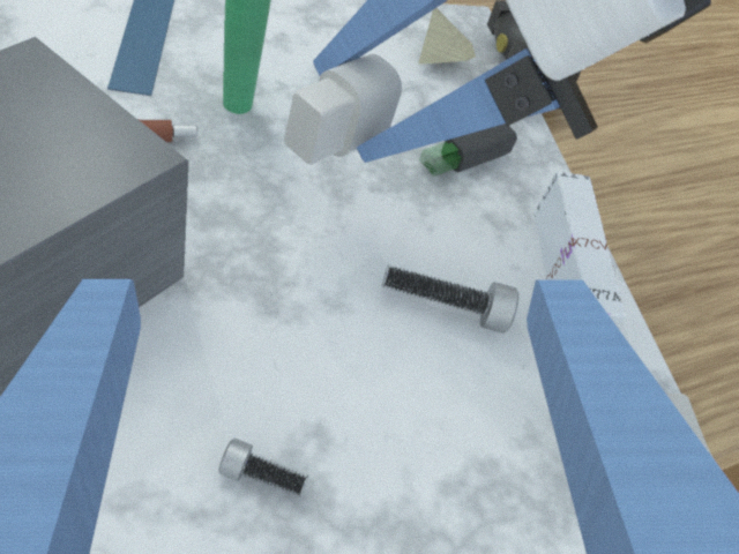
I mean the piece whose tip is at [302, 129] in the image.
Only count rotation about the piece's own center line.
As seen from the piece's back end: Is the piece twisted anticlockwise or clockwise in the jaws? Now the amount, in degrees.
31.1 degrees clockwise
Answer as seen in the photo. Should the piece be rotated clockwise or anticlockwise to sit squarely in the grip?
Clockwise
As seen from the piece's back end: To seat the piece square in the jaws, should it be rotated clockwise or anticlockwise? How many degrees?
31.1 degrees anticlockwise
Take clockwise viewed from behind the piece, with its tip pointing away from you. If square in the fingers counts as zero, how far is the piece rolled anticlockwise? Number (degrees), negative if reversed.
-31.1
